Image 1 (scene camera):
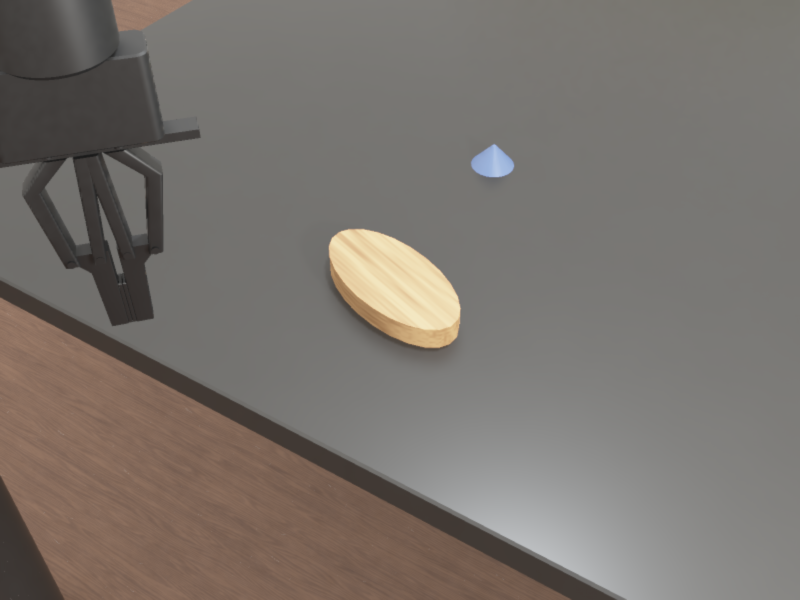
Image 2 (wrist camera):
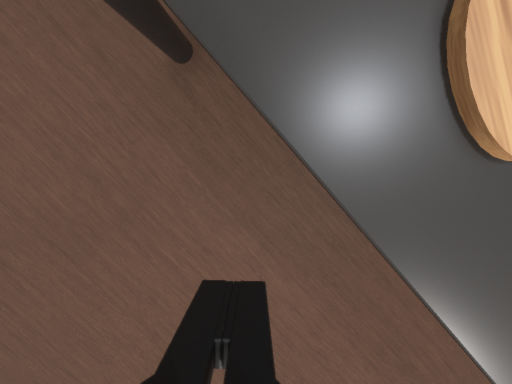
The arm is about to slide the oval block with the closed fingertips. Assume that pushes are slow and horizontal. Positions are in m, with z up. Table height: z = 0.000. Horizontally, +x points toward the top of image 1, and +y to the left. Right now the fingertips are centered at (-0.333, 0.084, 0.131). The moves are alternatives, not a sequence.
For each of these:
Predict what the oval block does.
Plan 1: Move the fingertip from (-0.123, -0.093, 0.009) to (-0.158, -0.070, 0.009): It slides, and turns counterclockwise by about 15° (seen from above).
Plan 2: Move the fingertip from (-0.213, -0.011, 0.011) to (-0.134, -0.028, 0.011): It slides, and turns clockwise by about 25° (seen from above).
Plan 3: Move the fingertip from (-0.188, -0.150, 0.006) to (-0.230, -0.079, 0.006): It slides, and turns clockwise by about 40° (seen from above).
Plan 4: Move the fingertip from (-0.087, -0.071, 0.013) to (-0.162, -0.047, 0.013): It slides, and turns counterclockwise by about 25° (seen from above).
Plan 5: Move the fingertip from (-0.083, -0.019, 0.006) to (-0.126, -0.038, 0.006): It slides along with almost no turn.
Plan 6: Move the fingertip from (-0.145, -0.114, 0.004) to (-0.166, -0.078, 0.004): It slides along with almost no turn.
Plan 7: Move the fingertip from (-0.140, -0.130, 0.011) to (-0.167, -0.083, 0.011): It slides along with almost no turn.
